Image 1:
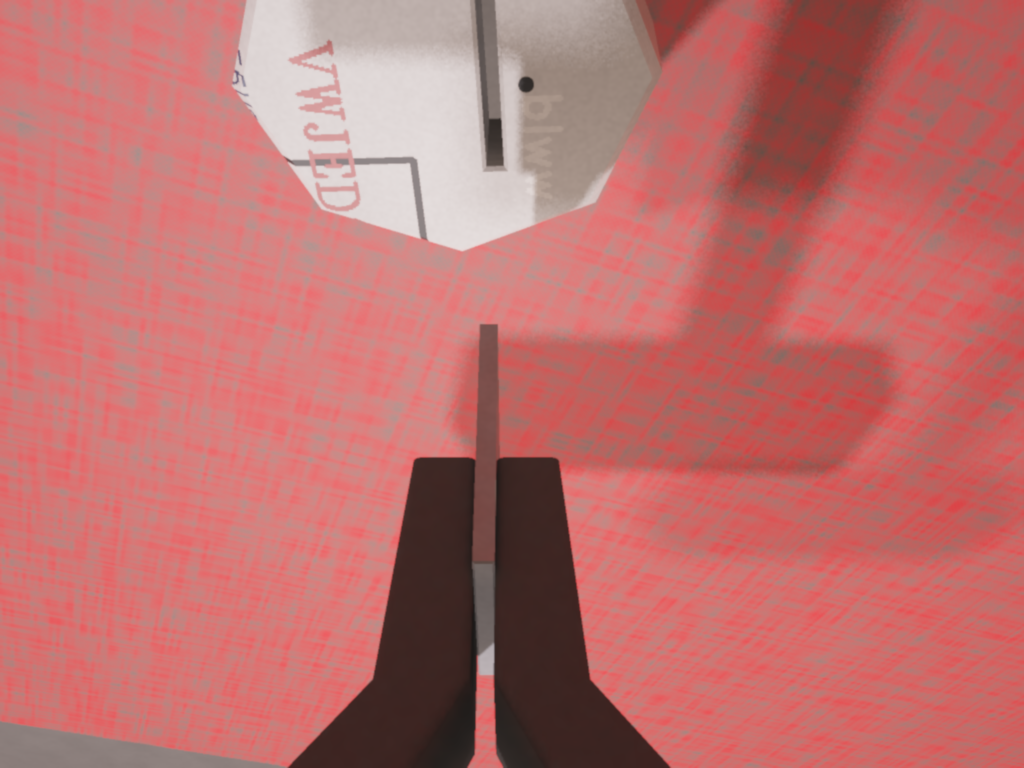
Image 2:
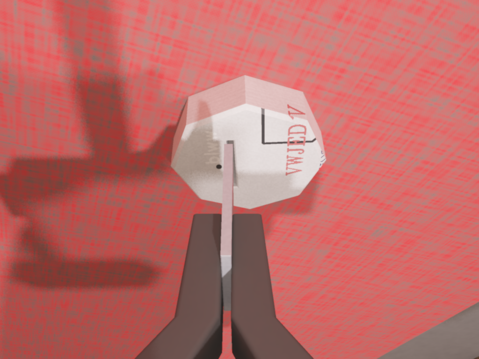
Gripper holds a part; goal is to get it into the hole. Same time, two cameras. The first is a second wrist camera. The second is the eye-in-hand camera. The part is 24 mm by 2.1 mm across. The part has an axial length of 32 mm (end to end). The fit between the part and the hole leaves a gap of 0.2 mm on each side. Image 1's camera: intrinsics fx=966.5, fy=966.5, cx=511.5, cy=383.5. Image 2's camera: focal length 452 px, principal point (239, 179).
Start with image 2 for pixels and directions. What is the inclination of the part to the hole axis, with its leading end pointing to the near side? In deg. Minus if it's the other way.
-2
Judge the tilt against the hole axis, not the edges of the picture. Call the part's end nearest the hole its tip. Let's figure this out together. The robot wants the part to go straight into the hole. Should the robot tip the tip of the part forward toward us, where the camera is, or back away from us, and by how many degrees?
Forward toward us, 2 degrees.
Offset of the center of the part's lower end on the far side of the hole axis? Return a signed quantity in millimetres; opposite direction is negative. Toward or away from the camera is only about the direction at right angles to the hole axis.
-26.9
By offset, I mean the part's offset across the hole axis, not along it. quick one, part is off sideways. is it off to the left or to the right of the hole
to the left
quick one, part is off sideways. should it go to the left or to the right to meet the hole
to the right
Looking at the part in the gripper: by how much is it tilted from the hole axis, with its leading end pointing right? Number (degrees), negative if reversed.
+1
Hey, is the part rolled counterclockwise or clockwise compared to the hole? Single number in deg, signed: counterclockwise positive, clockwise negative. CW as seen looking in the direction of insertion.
-2
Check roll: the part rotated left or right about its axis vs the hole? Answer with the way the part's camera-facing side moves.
Right
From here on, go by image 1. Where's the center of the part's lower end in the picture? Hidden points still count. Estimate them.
(490, 391)
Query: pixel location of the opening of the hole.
(489, 84)
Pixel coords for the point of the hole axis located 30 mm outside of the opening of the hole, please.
(480, 230)
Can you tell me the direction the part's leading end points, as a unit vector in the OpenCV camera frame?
[0.00, -0.75, 0.67]
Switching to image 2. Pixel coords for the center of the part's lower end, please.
(229, 176)
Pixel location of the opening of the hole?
(232, 165)
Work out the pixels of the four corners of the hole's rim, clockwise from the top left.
(226, 141), (233, 141), (237, 187), (230, 187)
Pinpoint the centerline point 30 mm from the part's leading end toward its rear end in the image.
(227, 277)
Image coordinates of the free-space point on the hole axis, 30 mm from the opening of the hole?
(232, 239)
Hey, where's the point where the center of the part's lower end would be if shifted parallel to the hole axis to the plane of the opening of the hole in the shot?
(229, 107)
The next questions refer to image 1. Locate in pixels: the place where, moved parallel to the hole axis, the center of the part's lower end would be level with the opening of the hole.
(496, 255)
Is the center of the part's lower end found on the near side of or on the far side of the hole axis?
Far side
